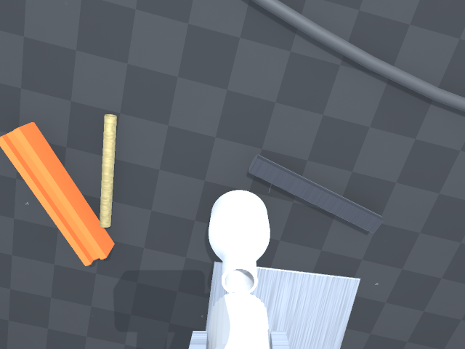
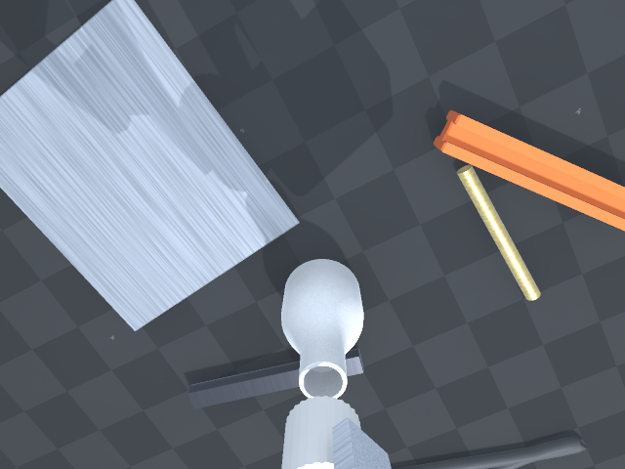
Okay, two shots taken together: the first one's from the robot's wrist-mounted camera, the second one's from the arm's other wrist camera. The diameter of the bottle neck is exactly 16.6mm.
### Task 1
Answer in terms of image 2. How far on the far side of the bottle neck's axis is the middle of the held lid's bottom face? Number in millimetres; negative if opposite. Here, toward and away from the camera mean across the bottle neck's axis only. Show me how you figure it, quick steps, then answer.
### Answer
Image 2: leading end at (322, 426), bottle neck at (322, 382)
Image 1: leading end at (239, 314), bottle neck at (239, 281)
Let g be the gap along the axis, d the offset away from image 2's camera, and s the offset to the right in image 2
s ≈ -0.1 mm
In image 2 it looks 12.6 mm out along the axis: 0.61 g + 0.8 d = 12.6
In image 1 it looks 13.0 mm out along the axis: 0.6 g - 0.6 d - 0.54 s = 13.0
Solving: g = 21.2 mm, d = -0.4 mm
=> -0.4
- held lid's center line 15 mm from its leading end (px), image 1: (239, 344)
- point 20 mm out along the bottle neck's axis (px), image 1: (239, 312)
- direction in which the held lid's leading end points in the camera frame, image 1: [0.02, -0.34, 0.94]
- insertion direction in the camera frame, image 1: [0.02, -0.34, 0.94]
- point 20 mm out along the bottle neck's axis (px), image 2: (323, 424)
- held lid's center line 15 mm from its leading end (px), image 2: (323, 466)
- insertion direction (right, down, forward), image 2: [0.02, -0.34, 0.94]
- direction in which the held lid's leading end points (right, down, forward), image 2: [0.02, -0.34, 0.94]
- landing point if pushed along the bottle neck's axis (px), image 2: (322, 381)
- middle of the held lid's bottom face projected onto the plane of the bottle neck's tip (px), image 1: (239, 282)

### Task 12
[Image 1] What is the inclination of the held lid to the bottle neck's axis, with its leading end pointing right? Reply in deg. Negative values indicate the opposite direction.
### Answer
0
